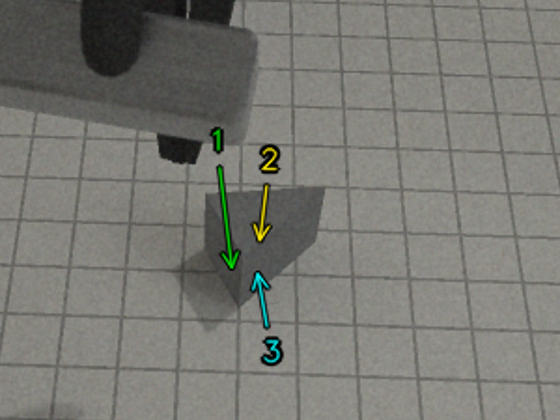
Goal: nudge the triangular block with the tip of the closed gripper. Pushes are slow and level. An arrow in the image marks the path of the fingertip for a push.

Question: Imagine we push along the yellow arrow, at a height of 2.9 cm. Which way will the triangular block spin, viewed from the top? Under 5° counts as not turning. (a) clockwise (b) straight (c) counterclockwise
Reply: a
